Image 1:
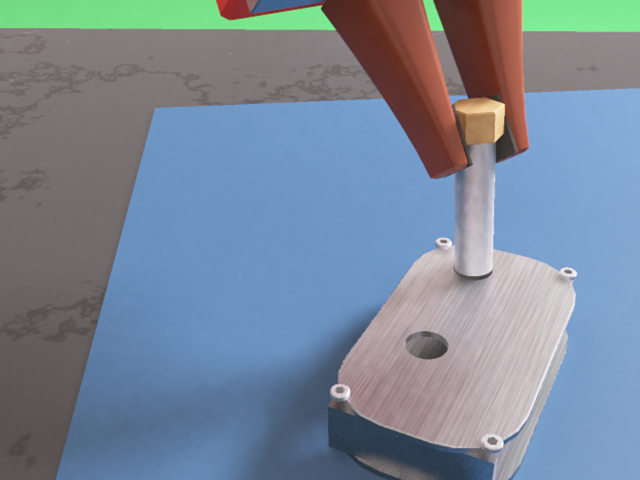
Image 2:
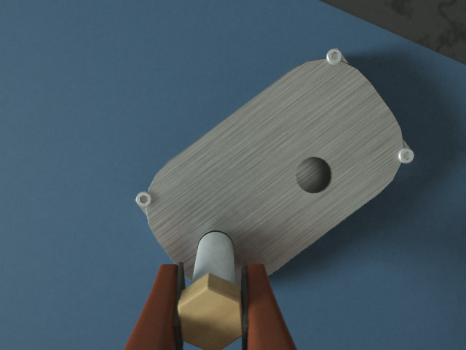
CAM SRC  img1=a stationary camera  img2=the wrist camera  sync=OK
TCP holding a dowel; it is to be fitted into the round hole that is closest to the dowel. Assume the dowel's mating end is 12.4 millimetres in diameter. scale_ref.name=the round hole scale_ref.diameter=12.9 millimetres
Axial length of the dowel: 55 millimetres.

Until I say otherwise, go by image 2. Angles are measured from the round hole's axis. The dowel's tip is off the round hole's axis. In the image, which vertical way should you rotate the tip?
Down
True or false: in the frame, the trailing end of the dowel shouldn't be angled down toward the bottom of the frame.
True
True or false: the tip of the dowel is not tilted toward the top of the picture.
False
